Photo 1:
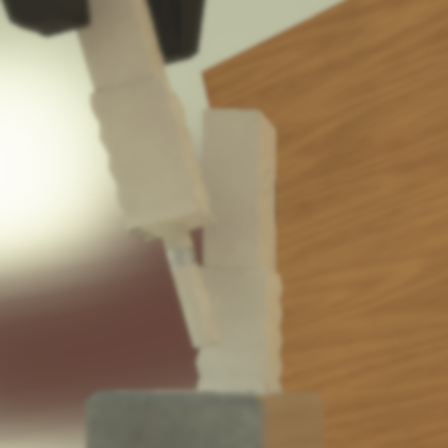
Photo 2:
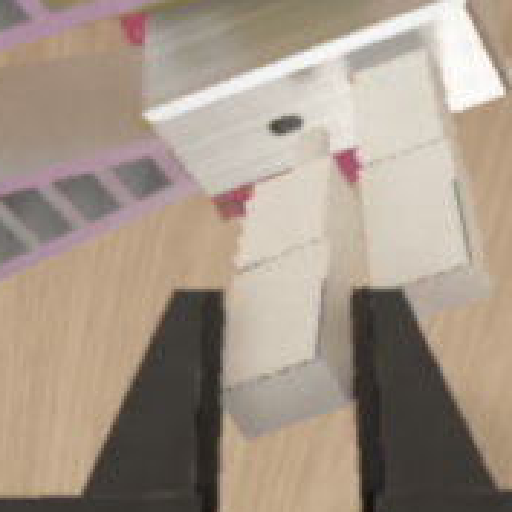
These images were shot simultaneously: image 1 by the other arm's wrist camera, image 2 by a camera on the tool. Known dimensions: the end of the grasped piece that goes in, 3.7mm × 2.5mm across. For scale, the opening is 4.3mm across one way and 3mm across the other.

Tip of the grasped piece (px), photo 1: (207, 345)
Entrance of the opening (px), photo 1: (212, 392)
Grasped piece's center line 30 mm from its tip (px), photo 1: (121, 48)
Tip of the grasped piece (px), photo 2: (314, 136)
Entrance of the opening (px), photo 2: (286, 124)
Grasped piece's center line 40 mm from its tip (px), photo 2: (283, 387)
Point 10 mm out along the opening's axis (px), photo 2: (291, 190)
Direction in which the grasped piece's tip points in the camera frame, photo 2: [0.07, -0.49, 0.87]
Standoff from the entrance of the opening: 5 mm
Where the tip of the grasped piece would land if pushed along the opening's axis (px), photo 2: (311, 106)
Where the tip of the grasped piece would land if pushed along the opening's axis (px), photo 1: (207, 391)
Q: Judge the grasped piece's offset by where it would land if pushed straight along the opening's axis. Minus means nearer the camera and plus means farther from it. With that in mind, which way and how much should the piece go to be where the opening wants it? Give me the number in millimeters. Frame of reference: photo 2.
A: +3 mm
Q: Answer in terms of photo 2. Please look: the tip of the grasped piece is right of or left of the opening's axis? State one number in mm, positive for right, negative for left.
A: +3
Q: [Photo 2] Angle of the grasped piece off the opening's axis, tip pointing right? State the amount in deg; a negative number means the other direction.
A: +7
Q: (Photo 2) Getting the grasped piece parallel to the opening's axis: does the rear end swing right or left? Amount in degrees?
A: Right, 7°
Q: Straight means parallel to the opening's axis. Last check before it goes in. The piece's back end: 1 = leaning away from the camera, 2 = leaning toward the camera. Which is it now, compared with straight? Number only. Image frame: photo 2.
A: 2
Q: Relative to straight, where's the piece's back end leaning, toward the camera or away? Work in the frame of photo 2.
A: It's leaning toward the camera.
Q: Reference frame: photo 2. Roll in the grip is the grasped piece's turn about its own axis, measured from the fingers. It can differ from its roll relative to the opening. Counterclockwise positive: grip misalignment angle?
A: +28°
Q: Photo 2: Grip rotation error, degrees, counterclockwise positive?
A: +28°
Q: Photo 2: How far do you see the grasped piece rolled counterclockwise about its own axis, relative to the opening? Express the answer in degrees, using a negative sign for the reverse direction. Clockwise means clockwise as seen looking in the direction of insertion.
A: +4
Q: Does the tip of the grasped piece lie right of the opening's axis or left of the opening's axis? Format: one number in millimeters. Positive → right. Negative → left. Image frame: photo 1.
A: 0
